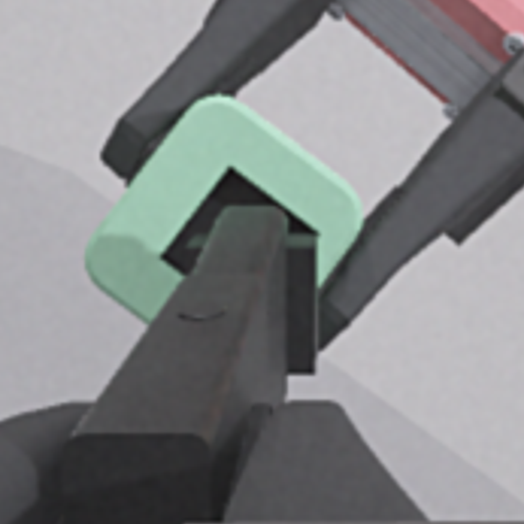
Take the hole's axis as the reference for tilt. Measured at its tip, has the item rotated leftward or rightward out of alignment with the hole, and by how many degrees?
Rightward, 3°
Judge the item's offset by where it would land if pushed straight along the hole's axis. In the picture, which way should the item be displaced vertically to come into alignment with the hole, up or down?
Up
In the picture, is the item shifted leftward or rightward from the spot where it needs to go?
It's shifted rightward.
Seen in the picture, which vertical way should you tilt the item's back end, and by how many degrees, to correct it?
Up, 5°
